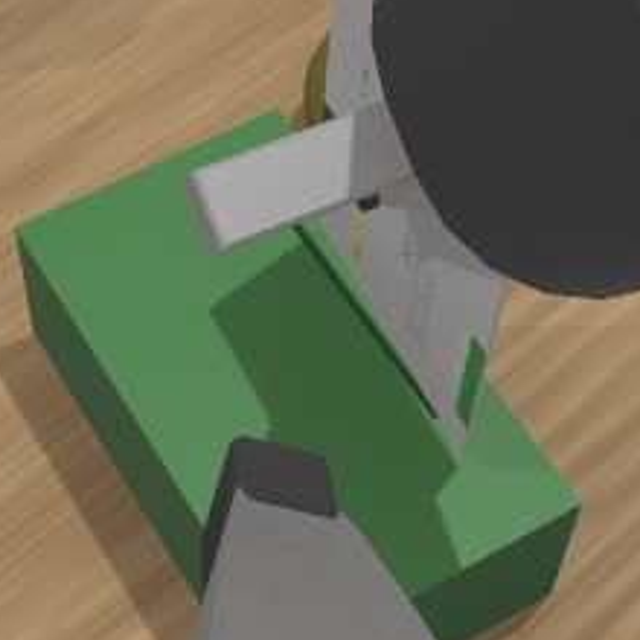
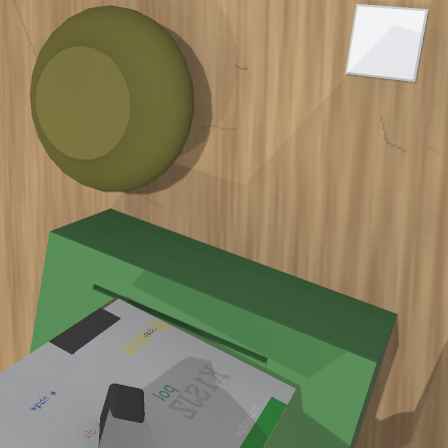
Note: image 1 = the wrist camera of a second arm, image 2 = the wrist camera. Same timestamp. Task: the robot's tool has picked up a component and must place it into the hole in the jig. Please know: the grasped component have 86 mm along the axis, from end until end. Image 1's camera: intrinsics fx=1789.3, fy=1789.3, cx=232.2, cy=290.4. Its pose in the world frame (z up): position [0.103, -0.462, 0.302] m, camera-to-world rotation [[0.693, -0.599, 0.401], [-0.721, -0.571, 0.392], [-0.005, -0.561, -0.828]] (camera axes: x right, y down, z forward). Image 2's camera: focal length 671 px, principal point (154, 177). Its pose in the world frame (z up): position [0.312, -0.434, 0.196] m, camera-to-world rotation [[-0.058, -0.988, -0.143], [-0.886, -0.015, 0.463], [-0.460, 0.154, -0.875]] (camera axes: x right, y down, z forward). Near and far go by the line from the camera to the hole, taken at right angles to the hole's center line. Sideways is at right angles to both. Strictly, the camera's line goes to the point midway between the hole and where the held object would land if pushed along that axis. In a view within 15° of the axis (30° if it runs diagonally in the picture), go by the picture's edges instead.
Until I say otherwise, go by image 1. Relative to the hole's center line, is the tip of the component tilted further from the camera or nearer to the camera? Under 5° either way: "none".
none
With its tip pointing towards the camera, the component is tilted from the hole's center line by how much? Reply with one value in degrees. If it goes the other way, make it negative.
-1
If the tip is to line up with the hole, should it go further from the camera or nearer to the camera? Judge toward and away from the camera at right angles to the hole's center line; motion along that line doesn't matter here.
further
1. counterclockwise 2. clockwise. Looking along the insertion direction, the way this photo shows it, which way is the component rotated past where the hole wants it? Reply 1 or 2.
2
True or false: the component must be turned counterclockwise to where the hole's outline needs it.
True
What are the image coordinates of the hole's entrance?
(353, 302)
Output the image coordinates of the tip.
(387, 329)
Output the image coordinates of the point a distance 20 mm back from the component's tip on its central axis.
(397, 265)
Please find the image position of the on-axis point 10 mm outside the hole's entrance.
(356, 270)
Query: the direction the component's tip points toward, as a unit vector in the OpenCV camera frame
[-0.01, 0.54, 0.84]
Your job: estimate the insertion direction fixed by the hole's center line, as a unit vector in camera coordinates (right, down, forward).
[0.01, 0.56, 0.83]
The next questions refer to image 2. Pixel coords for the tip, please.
(201, 341)
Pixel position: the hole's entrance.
(174, 321)
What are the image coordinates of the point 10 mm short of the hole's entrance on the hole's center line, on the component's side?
(158, 334)
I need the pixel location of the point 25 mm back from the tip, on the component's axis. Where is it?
(160, 382)
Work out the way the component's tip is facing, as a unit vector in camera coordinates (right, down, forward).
[0.44, -0.16, 0.89]
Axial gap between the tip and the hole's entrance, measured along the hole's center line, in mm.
4.6 mm
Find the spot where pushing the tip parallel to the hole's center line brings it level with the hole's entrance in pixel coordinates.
(207, 335)
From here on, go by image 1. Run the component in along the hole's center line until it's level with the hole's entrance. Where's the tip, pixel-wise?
(385, 343)
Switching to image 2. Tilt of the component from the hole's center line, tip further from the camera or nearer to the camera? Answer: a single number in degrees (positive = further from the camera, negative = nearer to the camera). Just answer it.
1
